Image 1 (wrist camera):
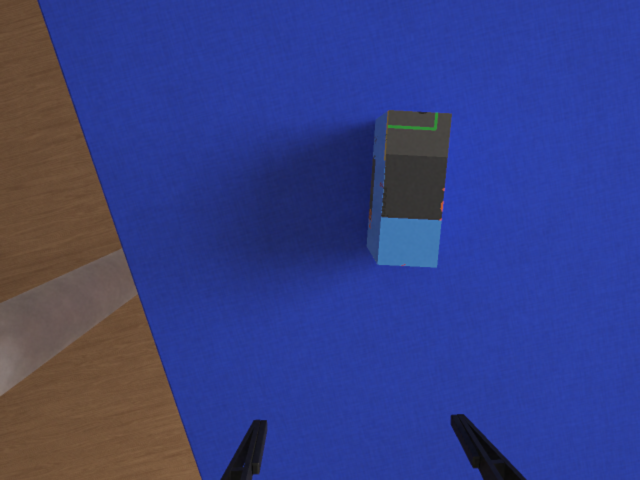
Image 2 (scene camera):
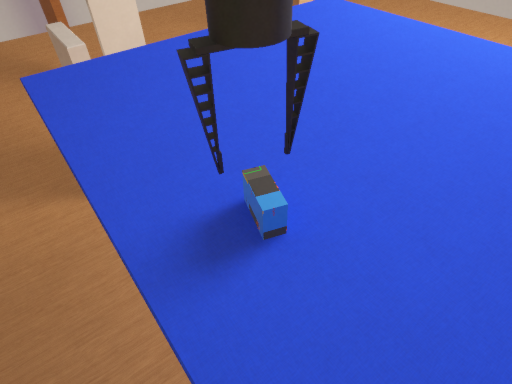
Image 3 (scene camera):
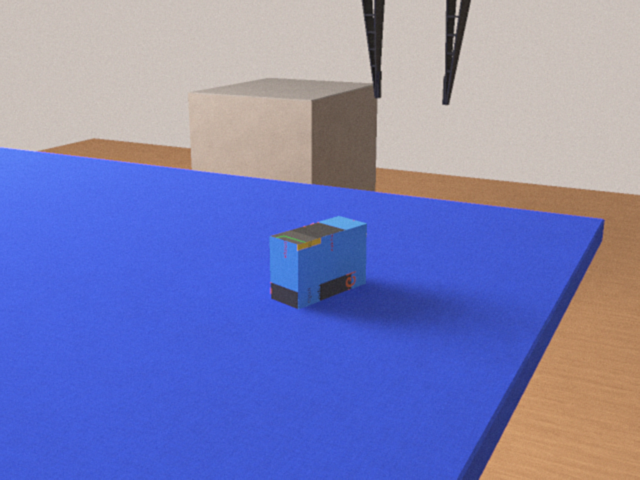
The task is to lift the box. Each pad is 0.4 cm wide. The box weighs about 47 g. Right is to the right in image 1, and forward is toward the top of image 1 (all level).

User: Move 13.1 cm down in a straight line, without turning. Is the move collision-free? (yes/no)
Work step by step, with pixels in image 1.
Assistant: Path of the gripper's tip: (358, 421) to (340, 307)
Height above the table: 16.9 cm to 3.8 cm
Nothing is in the way.
Answer: yes
